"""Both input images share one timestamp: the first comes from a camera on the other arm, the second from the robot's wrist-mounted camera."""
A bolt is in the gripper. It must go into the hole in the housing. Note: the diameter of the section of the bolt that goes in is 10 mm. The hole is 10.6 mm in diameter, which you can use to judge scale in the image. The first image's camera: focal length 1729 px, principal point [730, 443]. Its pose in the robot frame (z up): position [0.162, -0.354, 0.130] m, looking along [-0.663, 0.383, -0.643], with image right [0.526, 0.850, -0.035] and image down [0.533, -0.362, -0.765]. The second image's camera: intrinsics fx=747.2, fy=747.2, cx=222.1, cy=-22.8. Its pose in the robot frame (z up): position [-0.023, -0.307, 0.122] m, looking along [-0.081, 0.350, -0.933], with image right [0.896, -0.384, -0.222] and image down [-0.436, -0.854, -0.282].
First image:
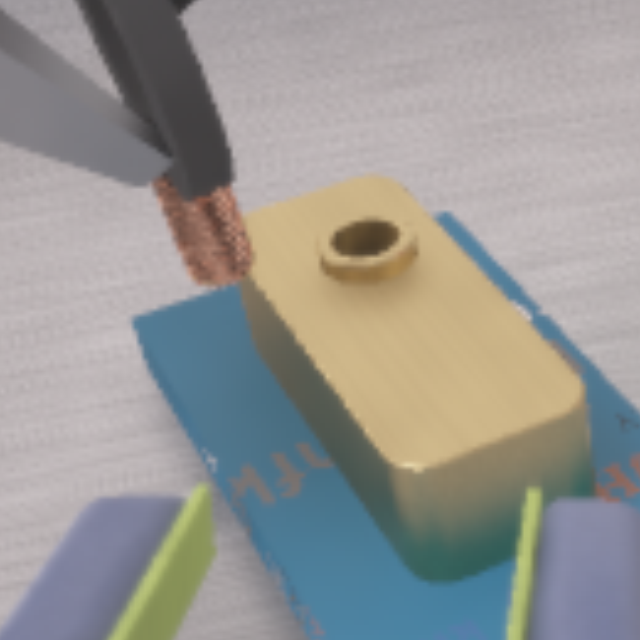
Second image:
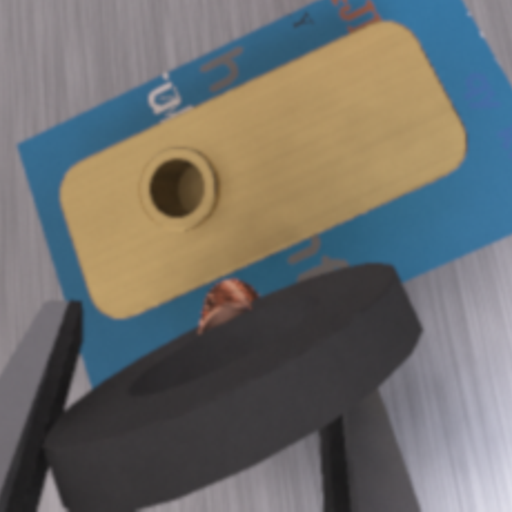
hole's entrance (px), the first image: [365, 238]
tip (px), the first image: [221, 264]
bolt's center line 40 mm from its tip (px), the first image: [139, 43]
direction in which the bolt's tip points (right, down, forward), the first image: [0.02, 0.61, 0.79]
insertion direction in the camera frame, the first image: [0.04, 0.76, 0.64]
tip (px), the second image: [232, 310]
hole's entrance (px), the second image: [176, 187]
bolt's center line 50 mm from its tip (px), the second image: [236, 391]
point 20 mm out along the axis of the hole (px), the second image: [141, 185]
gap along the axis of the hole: 6 mm
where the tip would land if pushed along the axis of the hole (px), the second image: [239, 306]
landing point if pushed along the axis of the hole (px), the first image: [229, 296]

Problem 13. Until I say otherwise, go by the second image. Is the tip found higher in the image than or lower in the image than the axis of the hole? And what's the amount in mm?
lower, 20 mm

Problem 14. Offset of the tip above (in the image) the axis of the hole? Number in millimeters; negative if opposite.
-20

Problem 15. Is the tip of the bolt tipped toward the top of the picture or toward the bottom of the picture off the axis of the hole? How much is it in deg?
up, 1 degree

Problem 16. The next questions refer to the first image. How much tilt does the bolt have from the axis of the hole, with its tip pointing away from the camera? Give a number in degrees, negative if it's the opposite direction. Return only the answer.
12
